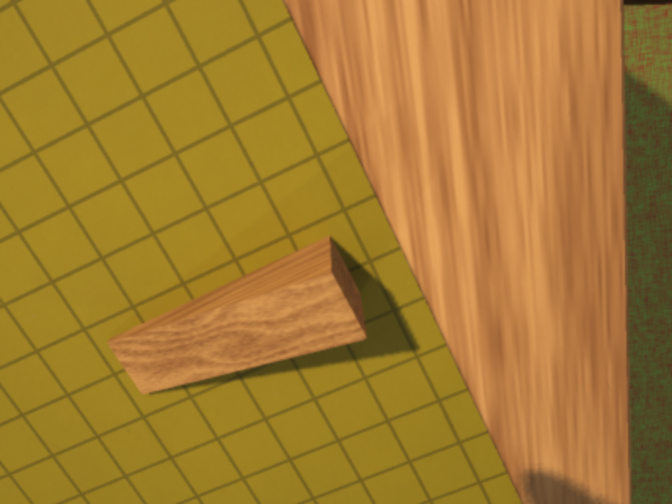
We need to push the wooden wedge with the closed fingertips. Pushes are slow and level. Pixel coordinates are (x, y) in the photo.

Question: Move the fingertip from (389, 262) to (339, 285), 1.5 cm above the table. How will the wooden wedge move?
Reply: It slides along with almost no turn.

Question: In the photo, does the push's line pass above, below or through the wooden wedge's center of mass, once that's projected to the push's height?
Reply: Through it

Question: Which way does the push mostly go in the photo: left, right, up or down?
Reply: left
